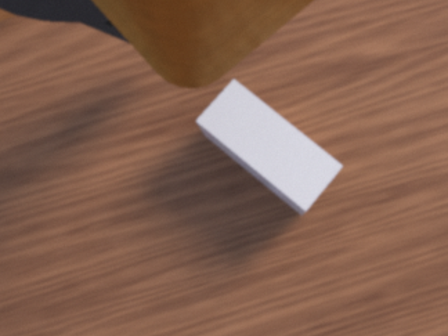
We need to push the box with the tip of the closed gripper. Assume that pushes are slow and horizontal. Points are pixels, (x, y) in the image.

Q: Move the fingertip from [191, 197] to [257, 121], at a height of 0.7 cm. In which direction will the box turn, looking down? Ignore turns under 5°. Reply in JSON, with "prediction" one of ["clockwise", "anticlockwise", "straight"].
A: {"prediction": "clockwise"}
